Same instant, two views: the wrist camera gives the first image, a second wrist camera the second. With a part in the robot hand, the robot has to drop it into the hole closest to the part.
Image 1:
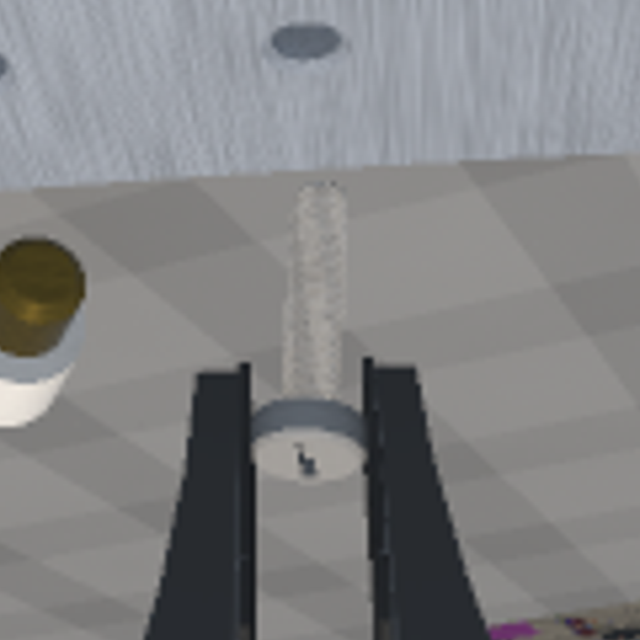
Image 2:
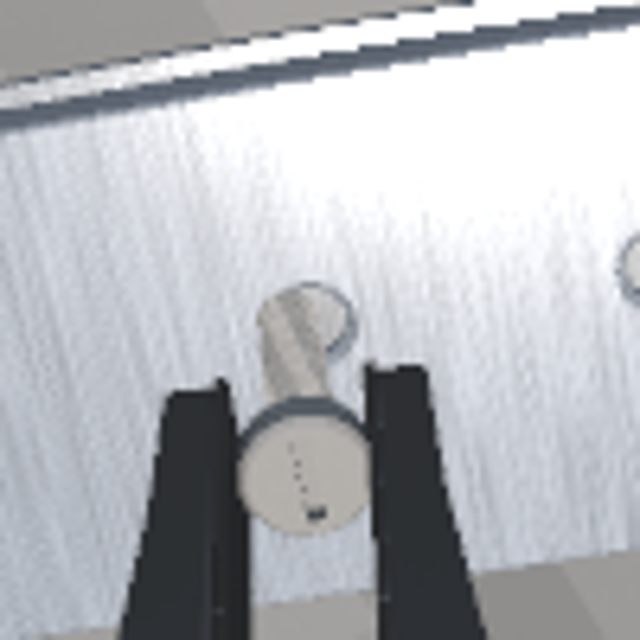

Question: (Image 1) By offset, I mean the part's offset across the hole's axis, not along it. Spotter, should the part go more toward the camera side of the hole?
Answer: Yes
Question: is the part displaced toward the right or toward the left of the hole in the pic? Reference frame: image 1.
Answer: toward the right
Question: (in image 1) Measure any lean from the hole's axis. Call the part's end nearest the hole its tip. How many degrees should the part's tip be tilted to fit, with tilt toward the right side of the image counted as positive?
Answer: -4°
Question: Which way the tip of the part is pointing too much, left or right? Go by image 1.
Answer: It points too much to the right.
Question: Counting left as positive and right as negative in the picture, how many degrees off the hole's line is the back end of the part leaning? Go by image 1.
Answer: 4°
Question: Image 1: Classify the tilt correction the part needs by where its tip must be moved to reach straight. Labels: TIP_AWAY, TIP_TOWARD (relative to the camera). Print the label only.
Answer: TIP_TOWARD
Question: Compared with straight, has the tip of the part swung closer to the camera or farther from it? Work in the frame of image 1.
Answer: farther
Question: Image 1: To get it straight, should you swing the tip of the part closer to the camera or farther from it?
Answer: closer
